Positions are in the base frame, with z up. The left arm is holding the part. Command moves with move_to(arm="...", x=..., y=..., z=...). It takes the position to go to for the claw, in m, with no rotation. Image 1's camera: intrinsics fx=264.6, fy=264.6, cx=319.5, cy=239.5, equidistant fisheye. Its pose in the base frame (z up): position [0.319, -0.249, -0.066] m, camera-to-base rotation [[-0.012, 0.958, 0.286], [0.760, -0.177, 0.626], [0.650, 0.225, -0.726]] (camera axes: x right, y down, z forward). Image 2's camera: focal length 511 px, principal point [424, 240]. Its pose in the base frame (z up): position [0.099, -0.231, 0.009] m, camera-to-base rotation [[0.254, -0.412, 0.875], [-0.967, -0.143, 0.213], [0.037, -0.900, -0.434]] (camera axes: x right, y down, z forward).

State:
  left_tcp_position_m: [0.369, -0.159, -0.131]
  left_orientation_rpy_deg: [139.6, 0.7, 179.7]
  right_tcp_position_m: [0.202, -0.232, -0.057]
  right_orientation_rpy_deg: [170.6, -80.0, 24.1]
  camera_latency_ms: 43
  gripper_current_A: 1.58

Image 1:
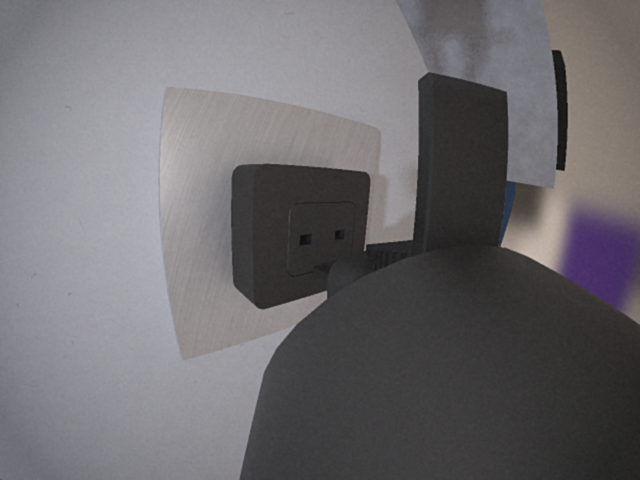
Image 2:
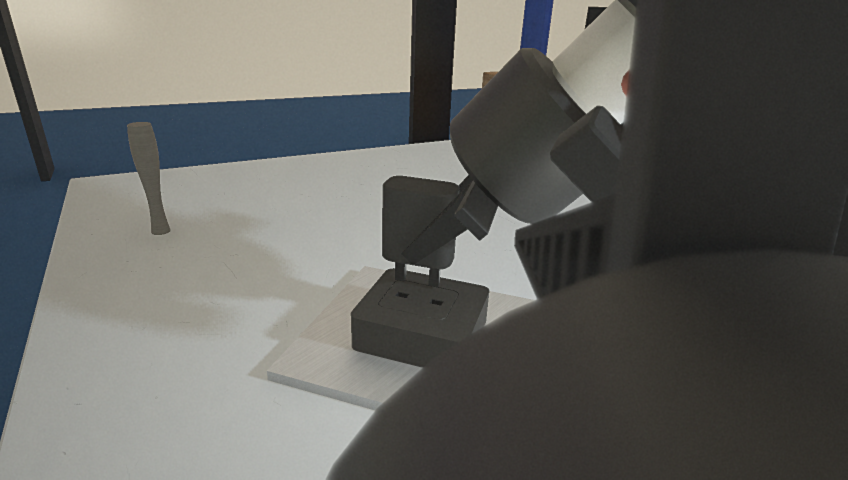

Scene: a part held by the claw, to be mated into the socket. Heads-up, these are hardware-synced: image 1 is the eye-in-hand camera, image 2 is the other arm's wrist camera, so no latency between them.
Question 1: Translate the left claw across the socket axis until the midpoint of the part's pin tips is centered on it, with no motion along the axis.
move_to(arm="left", x=0.354, y=-0.164, z=-0.131)
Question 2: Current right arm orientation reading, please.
[170.6, -80.0, 24.1]
